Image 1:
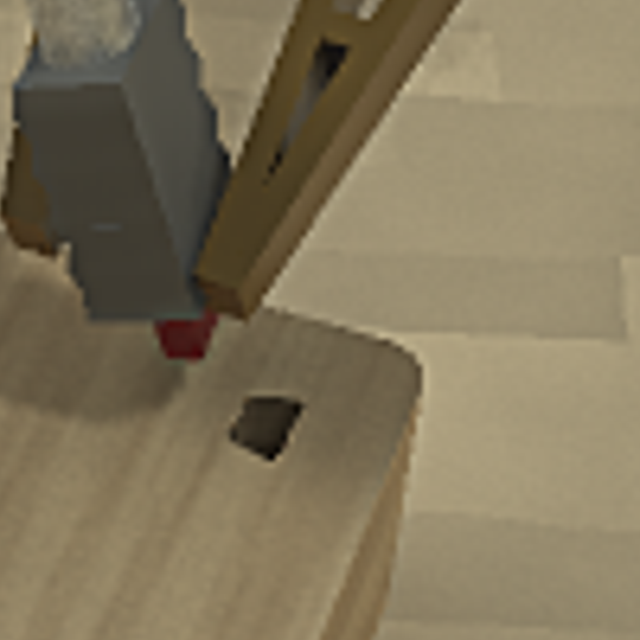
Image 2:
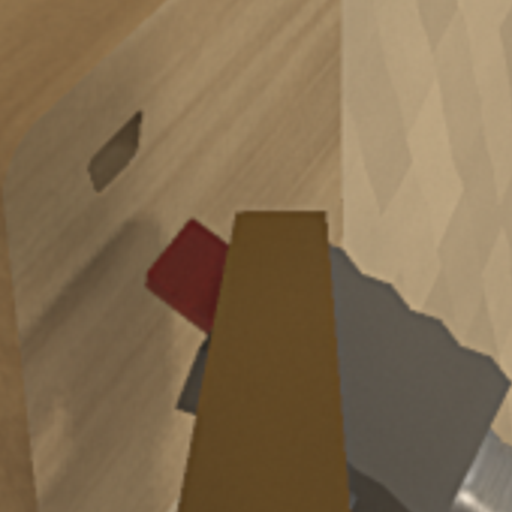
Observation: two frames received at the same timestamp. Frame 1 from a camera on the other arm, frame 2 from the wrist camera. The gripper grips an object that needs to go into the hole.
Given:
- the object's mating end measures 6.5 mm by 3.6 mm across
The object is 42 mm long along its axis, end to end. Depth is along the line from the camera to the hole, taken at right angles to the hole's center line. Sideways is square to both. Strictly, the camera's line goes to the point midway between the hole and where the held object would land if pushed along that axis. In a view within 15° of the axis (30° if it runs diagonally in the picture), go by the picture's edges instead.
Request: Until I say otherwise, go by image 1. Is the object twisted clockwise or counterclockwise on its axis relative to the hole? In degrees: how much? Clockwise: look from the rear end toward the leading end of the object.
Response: 3° counterclockwise
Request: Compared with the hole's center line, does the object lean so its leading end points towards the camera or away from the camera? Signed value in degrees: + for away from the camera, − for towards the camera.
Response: -4
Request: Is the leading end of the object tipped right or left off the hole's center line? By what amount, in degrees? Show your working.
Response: Leading end at [191, 336]
30 mm back along its center line: [87, 23]
If it were straight, that would be at [220, 34]
The difference has a component of 134.8 px left
At about 13.68 px/mm, that's 134.8 / 13.68 = 9.9 mm
Its rear end leans asin(9.9 / 30) = 19° that way, so its leading end points right
Answer: 19° right
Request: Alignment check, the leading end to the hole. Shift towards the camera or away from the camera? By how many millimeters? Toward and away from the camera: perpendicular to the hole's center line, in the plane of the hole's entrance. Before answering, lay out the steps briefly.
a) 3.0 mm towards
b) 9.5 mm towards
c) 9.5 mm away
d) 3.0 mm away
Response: Image 1: leading end at [191, 336], hole at [263, 422]
Image 2: leading end at [165, 254], hole at [117, 155]
Let g be the gap along the axis, d the offset away from image 1's camera, and s the offset to the right in image 1
s ≈ -6.4 mm
In image 1 it looks 6.0 mm out along the axis: 0.72 g + 0.7 d + 0.01 s = 6.0
In image 2 it looks 7.0 mm out along the axis: 0.87 g - 0.21 d - 0.44 s = 7.0
Solving: g = 5.5 mm, d = 3.0 mm
Answer: a
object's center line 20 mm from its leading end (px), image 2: [365, 406]
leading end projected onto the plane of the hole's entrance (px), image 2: [112, 229]
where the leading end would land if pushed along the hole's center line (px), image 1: [186, 387]
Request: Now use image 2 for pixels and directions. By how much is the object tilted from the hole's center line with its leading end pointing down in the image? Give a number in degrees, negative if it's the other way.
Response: -11
